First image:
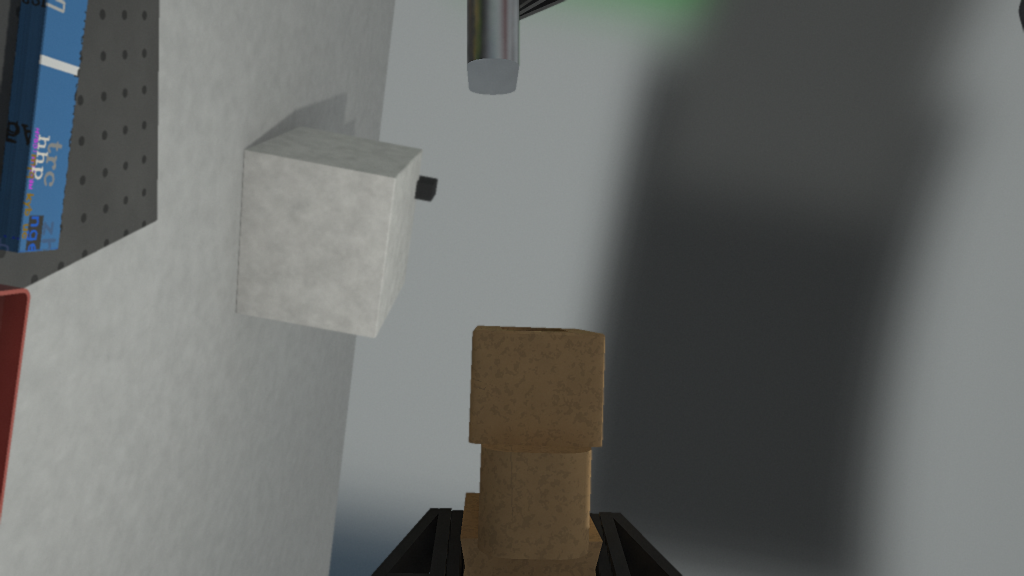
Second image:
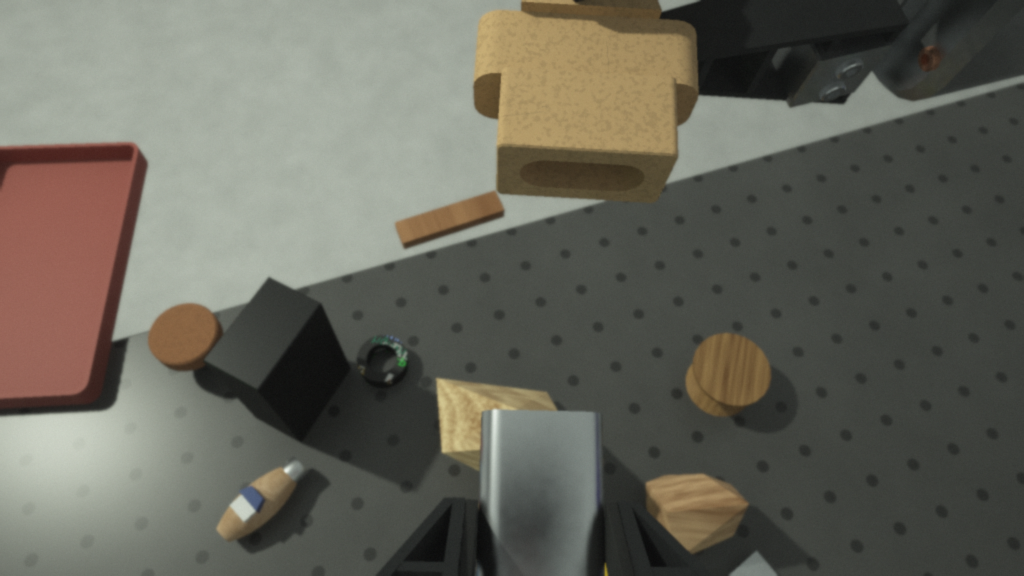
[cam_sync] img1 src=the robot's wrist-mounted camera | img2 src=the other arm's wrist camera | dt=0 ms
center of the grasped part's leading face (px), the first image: [532, 329]
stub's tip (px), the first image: [492, 78]
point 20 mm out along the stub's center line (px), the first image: [492, 209]
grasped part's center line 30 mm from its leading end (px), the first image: [526, 538]
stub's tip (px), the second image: [541, 413]
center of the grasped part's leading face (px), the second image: [581, 176]
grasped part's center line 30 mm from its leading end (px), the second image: [585, 25]
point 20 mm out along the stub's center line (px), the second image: [543, 291]
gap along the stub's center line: 3.80 cm
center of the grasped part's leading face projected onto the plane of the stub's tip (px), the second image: [583, 409]
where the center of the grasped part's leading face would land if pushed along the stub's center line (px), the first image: [532, 66]

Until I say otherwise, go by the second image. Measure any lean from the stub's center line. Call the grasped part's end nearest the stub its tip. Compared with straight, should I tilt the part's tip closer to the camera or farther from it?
Farther from the camera.

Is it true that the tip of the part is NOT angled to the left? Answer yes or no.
no

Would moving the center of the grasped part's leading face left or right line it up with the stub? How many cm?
left, 0.63 cm

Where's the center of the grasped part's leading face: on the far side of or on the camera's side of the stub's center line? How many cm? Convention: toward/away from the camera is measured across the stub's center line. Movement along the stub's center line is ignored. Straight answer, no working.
camera's side, 0.52 cm
